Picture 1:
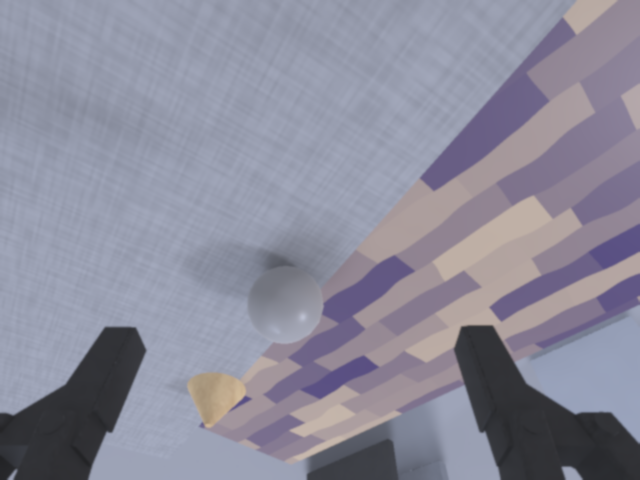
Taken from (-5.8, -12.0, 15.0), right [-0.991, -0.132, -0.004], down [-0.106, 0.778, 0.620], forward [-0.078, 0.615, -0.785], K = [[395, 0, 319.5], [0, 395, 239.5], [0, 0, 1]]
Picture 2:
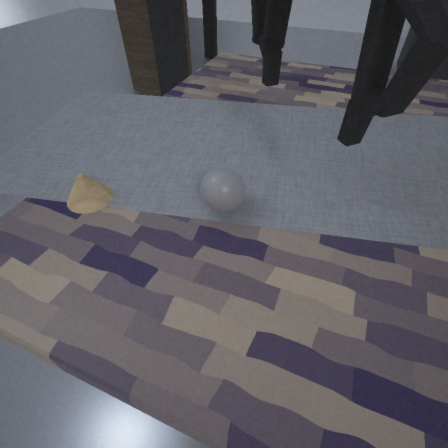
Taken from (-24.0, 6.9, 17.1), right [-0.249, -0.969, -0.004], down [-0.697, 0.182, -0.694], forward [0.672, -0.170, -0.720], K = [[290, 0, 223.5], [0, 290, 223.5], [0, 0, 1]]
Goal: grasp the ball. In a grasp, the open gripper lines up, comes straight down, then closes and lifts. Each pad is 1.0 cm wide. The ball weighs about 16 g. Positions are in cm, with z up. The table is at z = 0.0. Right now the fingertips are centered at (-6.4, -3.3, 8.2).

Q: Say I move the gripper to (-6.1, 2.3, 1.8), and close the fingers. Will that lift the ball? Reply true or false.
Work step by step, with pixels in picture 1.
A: Open fingertips: (201, 301) and (377, 301)
Their height above the table: 1.8 cm
Way in: clear.
The fingers overlap it by 1.9 cm from their tips.
Width at the pads: 3.6 cm
Once gripped, the pads press on it head-on.
Weight: about 16 g
Center of mass: (285, 304), 0.1 cm horizontally from the middle of where it's gripped
The pads can hold that.
Answer: true

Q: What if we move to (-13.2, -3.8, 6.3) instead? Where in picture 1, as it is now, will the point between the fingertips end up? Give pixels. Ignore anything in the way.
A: (518, 296)

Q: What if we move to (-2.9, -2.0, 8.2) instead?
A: (172, 353)

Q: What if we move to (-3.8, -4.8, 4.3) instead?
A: (229, 202)

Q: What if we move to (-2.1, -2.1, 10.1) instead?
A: (116, 418)

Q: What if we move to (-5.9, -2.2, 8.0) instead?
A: (280, 352)

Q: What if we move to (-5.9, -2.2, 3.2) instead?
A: (291, 249)

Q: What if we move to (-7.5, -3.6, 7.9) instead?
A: (342, 327)

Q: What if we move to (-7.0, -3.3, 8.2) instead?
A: (320, 339)
